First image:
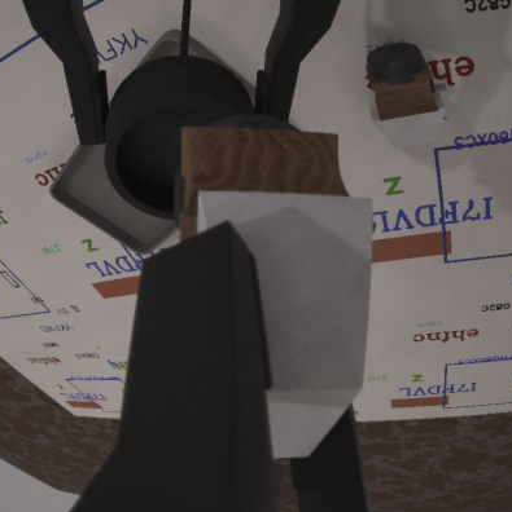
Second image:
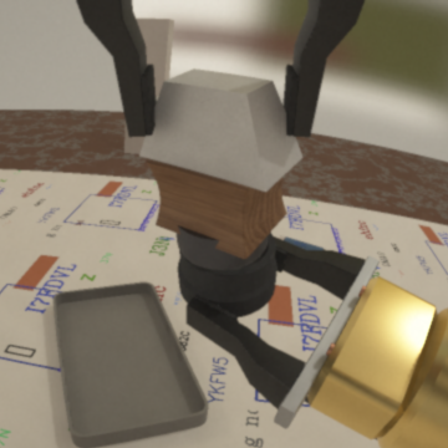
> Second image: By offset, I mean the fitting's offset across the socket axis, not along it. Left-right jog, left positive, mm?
-1.8 mm
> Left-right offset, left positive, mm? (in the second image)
1.8 mm
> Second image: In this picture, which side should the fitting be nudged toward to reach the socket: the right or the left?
It should be nudged toward the right.
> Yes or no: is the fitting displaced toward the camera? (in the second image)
Yes
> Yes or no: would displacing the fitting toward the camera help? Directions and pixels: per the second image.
No
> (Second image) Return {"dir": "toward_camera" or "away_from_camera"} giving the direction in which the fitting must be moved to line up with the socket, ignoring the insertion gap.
{"dir": "away_from_camera"}
